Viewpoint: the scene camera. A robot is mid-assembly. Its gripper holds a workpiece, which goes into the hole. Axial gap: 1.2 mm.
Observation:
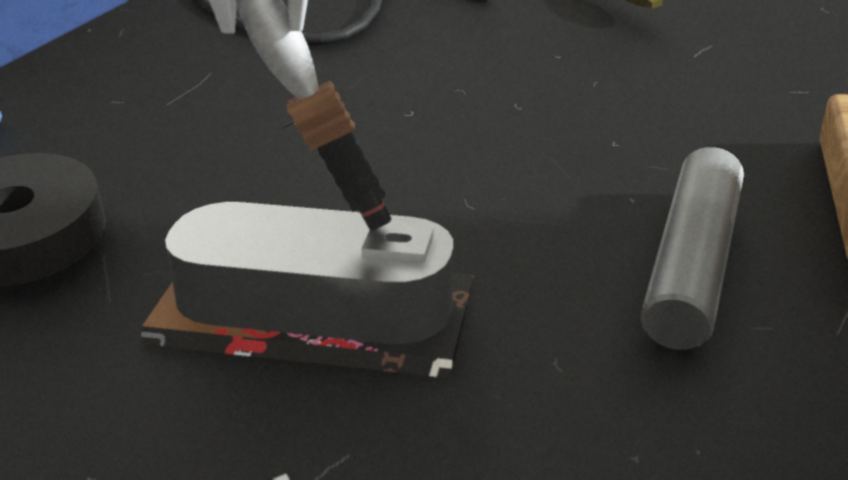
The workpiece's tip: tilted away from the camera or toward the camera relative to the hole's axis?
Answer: toward
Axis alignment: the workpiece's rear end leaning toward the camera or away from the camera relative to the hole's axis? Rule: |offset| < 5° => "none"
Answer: none
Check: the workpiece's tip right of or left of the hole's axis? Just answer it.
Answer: left
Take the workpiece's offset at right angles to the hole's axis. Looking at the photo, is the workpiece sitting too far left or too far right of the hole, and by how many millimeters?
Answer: Too far left, 3.7 mm
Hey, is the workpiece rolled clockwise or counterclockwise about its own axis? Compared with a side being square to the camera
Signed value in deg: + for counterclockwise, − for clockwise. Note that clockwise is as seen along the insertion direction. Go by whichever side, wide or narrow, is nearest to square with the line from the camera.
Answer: -11
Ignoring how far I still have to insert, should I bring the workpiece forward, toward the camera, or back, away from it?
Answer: I should bring it forward.
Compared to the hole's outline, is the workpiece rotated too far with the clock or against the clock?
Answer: against
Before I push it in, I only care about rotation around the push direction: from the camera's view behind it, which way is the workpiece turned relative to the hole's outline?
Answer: Counterclockwise
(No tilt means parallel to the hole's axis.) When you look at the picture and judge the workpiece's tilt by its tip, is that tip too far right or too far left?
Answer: The tip is too far right.
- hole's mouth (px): [397, 237]
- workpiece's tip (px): [380, 224]
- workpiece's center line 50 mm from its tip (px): [270, 24]
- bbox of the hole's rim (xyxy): [383, 232, 411, 242]
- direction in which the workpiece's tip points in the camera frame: [0.42, 0.79, 0.44]
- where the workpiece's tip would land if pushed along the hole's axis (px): [380, 228]
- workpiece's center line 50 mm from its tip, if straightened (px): [372, 5]
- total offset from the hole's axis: 5.4 mm
